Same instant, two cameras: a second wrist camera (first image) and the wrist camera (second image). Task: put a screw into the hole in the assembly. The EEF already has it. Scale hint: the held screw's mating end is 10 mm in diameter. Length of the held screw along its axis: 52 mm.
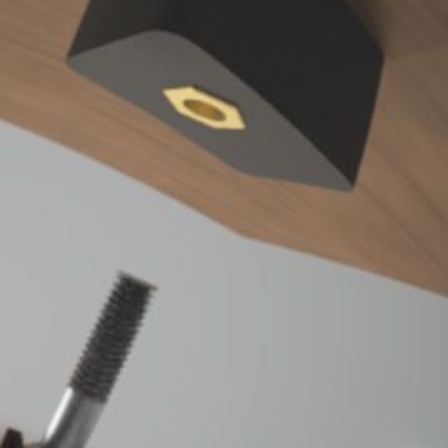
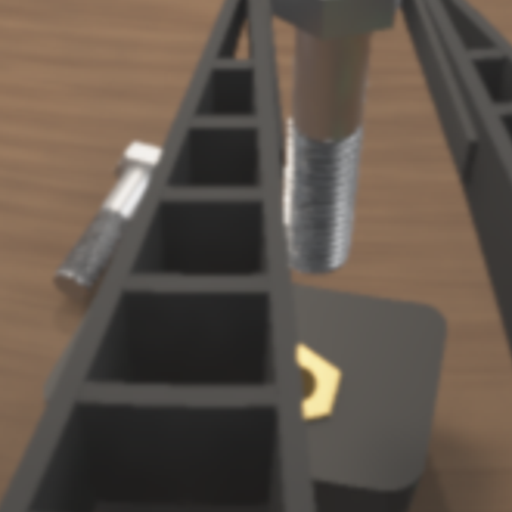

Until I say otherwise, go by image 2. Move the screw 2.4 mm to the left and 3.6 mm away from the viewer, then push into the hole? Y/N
Yes. It's already straight, so go ahead.
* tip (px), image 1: [138, 278]
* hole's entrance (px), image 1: [204, 110]
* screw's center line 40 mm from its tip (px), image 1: [63, 442]
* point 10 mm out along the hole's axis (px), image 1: [190, 149]
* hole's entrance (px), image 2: [288, 383]
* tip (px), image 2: [315, 253]
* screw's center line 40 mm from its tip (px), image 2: [333, 38]
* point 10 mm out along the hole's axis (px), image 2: [291, 352]
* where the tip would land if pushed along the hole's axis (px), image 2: [300, 399]
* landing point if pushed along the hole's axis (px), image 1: [204, 103]
